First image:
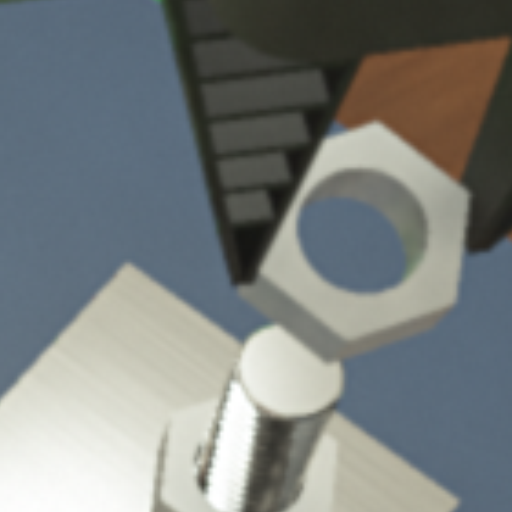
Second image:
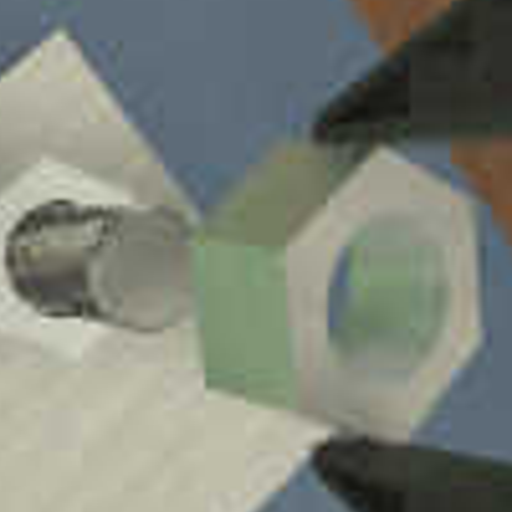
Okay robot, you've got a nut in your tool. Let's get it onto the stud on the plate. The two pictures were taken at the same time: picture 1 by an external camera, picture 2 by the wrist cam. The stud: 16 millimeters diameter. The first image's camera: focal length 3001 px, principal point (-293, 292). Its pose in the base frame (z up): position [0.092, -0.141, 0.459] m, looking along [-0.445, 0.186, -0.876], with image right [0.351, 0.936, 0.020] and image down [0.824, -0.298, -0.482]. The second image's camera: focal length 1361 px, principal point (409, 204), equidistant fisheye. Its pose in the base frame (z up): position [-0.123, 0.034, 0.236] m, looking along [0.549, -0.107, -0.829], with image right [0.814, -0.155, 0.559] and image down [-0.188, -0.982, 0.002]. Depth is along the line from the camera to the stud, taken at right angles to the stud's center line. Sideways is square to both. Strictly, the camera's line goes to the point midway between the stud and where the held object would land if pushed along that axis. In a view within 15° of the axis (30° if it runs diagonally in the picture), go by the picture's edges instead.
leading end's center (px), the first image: (341, 258)
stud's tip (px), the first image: (291, 369)
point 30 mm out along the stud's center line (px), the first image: (333, 266)
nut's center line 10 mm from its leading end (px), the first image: (356, 238)
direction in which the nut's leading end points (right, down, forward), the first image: [0.01, 0.25, 0.97]
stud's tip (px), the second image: (150, 268)
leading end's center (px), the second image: (292, 283)
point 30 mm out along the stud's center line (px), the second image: (263, 281)
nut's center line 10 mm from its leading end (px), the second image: (363, 295)
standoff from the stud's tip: 34.2 mm
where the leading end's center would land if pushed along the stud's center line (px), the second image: (158, 269)
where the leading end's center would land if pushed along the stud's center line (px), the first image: (292, 376)

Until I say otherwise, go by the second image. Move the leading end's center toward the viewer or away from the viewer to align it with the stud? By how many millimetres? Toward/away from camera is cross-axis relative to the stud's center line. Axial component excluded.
1.1 mm toward

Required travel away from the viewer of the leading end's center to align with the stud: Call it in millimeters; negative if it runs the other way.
-1.1

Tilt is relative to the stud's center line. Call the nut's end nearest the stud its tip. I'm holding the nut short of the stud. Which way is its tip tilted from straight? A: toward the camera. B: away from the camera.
A

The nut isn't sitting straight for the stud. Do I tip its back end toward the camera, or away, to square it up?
Toward

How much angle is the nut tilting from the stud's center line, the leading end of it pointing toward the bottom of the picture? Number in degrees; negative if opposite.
-2
